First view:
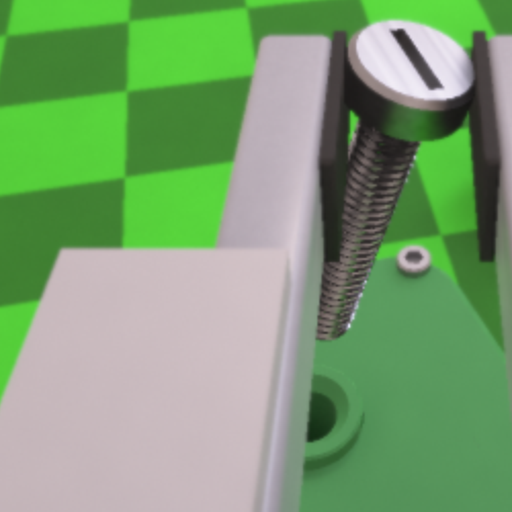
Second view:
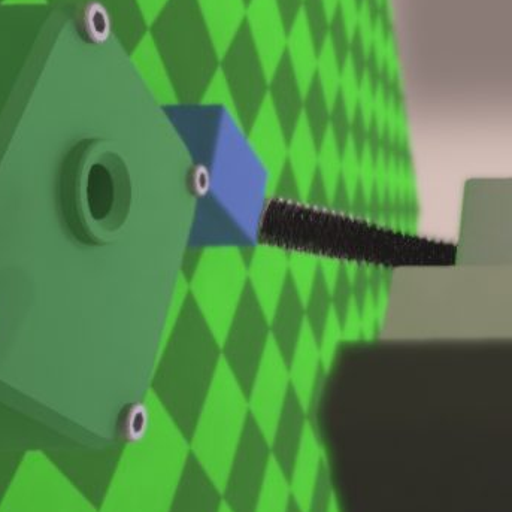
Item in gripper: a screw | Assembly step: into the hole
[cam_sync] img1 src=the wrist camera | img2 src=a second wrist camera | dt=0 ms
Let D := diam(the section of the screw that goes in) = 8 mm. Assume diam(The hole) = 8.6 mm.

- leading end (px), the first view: [321, 317]
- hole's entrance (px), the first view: [307, 408]
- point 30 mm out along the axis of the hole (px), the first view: [296, 265]
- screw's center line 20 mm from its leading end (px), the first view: [359, 214]
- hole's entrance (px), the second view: [110, 191]
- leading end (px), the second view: [264, 219]
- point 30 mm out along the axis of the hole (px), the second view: [307, 188]
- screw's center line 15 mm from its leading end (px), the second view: [363, 242]
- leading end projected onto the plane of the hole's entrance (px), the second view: [106, 221]
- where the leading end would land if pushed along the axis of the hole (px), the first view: [328, 429]

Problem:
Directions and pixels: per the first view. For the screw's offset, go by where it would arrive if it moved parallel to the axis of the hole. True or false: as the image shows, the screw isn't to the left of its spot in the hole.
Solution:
True

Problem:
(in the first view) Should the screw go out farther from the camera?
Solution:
Yes

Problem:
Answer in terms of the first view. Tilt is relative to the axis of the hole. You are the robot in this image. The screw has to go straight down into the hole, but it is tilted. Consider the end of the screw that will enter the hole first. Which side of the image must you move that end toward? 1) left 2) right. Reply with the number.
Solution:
2

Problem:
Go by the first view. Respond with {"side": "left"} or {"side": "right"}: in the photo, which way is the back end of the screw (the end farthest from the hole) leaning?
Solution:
{"side": "right"}

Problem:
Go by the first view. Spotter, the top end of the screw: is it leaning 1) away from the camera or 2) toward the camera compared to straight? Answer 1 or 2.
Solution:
2

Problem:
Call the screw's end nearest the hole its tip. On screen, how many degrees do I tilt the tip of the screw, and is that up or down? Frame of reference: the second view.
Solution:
14°, down

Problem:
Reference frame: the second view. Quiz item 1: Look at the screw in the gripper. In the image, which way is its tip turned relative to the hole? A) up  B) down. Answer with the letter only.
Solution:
A
